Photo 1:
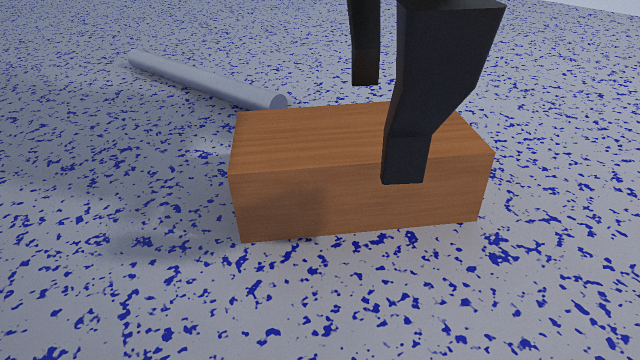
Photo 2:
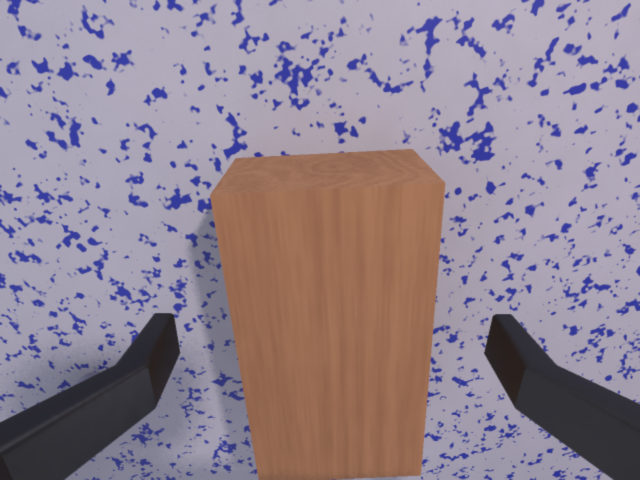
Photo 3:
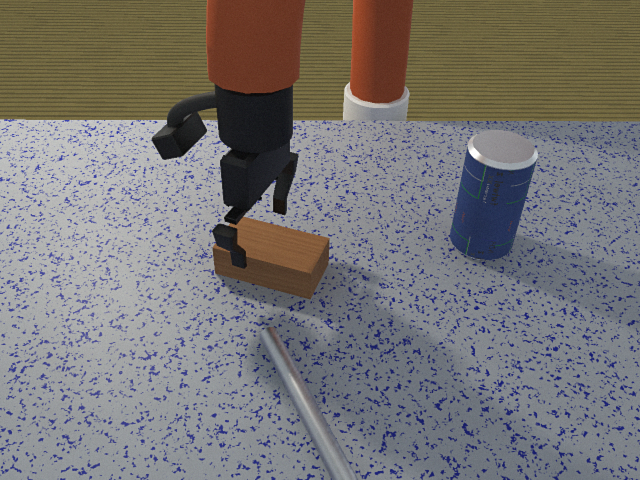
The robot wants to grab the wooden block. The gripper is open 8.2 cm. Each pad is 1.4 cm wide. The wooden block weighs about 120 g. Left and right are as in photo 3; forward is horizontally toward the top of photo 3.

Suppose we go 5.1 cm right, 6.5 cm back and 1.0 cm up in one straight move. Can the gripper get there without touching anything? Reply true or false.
true
